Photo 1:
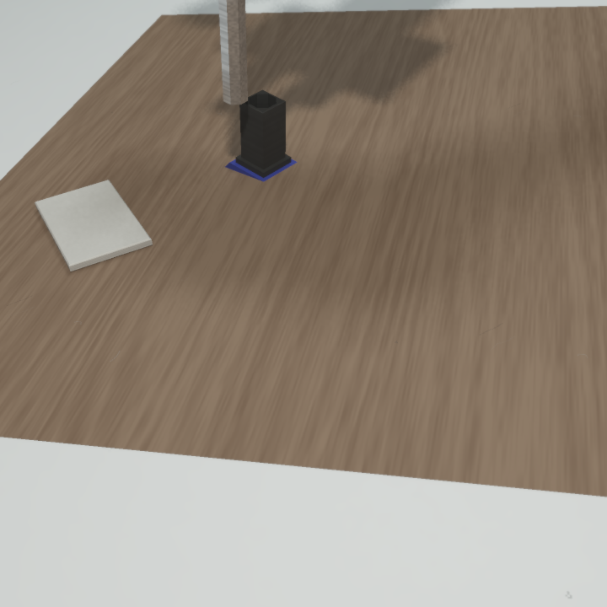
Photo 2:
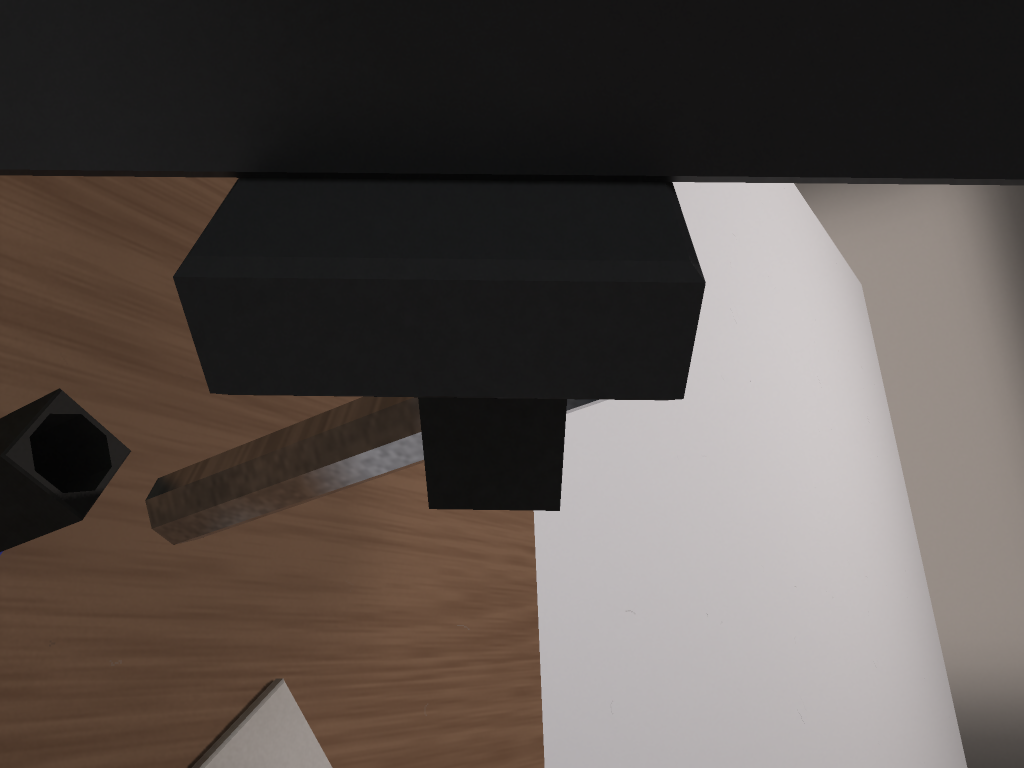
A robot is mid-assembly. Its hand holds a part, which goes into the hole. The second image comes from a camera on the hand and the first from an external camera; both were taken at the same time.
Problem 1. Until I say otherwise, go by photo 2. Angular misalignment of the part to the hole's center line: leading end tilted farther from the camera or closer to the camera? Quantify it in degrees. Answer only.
0.0°
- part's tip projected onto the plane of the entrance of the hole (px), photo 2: [146, 520]
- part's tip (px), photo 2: [177, 509]

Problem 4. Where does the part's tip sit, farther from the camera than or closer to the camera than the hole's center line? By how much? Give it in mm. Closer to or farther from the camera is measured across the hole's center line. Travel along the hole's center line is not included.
farther, 7.2 mm
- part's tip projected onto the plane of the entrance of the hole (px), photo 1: [235, 112]
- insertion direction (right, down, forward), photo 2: [-0.86, 0.32, 0.41]
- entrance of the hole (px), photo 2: [72, 452]
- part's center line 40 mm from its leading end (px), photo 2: [371, 438]
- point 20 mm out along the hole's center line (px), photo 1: [262, 60]
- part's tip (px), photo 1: [235, 98]
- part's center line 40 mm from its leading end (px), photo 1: [232, 13]
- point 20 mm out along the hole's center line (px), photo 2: [158, 413]
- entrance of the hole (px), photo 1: [262, 100]

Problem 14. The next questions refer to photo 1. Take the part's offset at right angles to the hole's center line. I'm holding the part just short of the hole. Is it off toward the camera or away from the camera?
It's off toward the camera.

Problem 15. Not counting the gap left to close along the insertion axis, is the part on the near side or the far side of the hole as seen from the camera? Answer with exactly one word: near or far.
near
